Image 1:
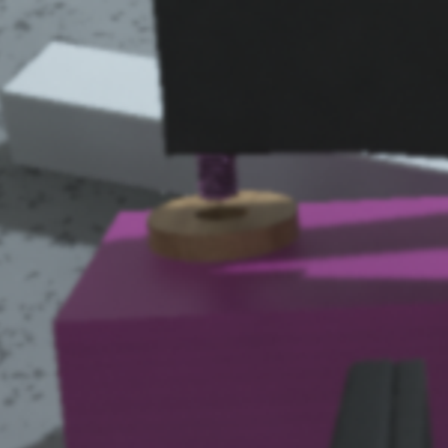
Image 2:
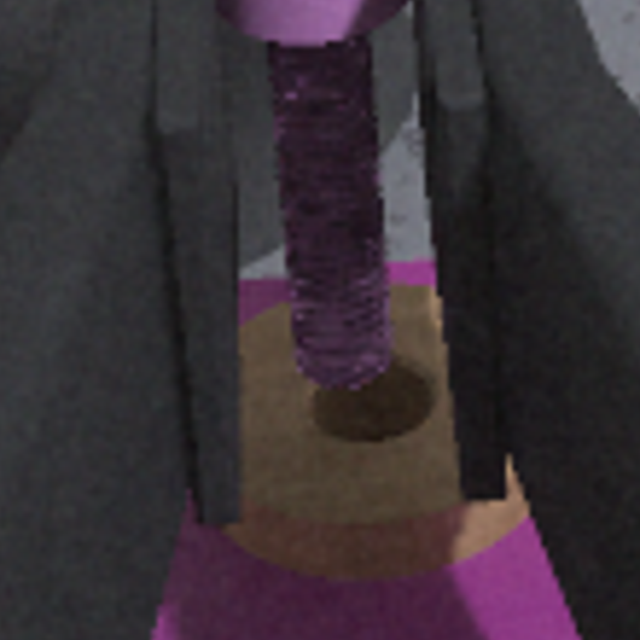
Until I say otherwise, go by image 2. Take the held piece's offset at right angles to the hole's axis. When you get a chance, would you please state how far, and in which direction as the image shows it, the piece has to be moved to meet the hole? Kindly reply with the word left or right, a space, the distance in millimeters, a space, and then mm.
right 1.4 mm
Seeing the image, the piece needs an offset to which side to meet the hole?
The right
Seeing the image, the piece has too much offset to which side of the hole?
The left
